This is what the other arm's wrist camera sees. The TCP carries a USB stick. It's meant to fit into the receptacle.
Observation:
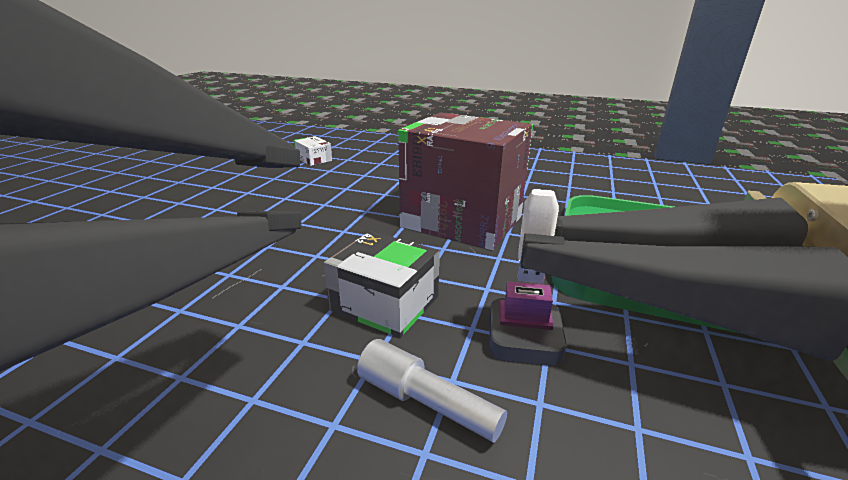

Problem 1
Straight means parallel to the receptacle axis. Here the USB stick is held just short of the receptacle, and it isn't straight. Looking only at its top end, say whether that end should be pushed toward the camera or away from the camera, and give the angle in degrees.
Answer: Away from the camera, 3°
